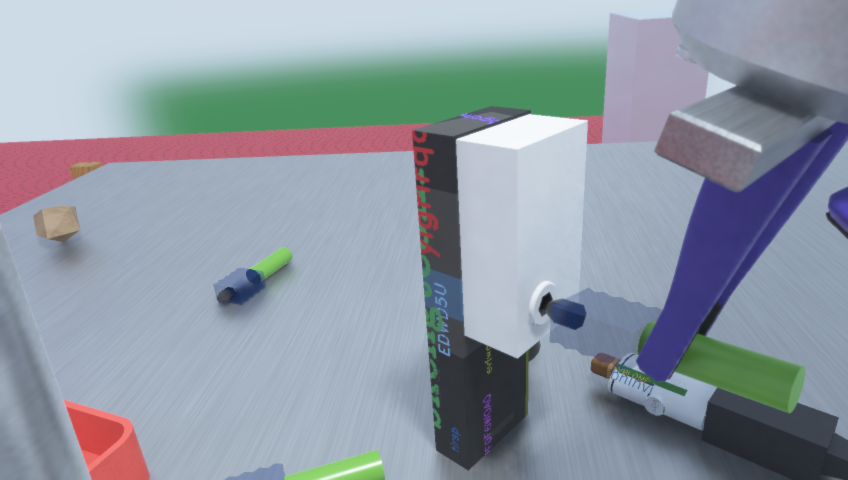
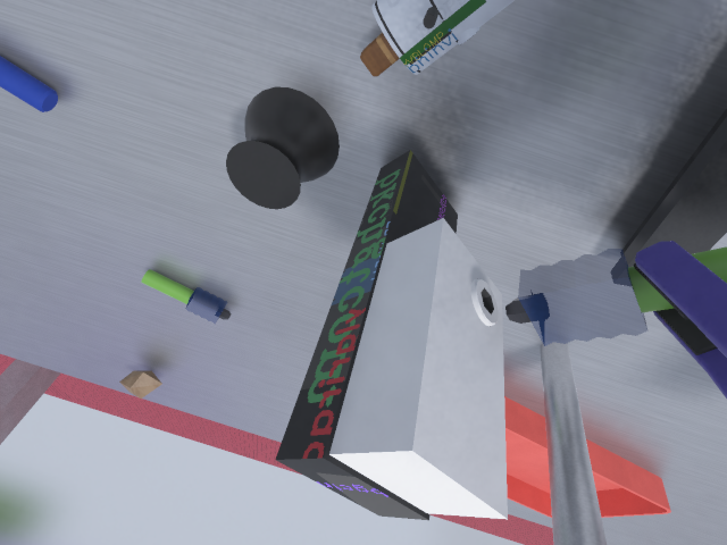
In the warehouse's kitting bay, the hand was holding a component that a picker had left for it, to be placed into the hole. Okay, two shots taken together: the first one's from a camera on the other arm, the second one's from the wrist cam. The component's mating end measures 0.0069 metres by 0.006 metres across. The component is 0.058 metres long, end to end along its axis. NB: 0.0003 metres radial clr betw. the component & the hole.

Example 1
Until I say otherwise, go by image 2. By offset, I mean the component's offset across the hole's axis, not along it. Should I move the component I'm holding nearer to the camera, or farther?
I should move it nearer.
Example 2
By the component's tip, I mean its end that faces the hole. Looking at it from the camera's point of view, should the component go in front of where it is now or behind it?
front
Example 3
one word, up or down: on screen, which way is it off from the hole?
down
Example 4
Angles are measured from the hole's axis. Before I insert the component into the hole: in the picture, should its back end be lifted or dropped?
Lifted
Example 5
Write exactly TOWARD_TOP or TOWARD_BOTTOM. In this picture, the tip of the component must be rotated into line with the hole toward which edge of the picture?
TOWARD_BOTTOM
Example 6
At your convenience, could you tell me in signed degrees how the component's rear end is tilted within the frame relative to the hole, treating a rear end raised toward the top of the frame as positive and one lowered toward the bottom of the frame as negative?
-4°
